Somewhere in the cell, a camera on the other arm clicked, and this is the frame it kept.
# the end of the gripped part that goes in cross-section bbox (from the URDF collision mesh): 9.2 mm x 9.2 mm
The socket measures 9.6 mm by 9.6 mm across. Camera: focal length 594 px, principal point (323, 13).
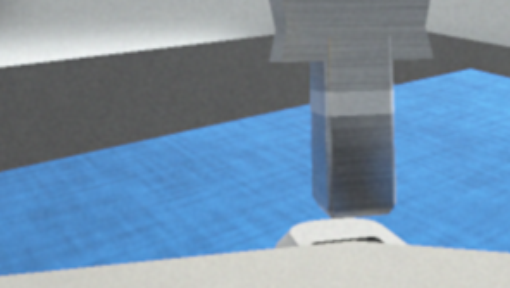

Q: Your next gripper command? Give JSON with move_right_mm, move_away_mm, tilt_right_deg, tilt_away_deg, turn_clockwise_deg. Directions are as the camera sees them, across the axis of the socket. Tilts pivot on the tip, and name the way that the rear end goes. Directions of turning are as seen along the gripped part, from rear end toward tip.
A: {"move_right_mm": 0.0, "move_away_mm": 0.0, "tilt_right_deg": 0, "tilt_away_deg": 0, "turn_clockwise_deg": 0}
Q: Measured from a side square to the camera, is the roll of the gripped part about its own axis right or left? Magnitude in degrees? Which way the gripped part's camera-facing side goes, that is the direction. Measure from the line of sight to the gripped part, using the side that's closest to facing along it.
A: 17° right
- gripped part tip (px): (353, 209)
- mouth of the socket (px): (354, 249)
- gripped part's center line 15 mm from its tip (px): (350, 93)
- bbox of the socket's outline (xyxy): [309, 235, 402, 266]
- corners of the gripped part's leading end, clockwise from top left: (316, 204), (371, 200), (392, 214), (332, 219)
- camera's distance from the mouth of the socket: 8.3 cm
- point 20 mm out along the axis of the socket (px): (350, 94)
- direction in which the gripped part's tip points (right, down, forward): [0.02, 1.00, -0.07]
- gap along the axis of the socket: 5.1 mm
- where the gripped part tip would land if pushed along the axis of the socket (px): (354, 249)
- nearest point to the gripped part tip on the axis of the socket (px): (353, 209)
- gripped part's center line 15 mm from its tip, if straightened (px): (350, 93)
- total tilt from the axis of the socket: 0°
